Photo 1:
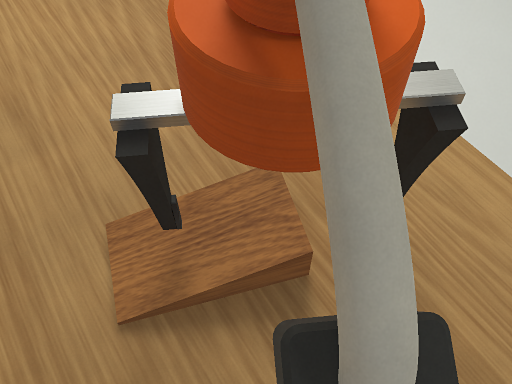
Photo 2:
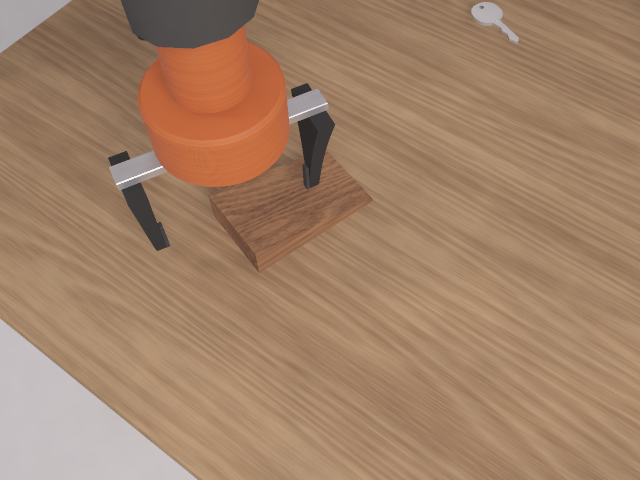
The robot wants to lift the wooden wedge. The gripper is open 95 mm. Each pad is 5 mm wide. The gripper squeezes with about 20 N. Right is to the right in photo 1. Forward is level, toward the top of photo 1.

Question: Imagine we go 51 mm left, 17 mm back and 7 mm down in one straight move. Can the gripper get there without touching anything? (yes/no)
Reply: no
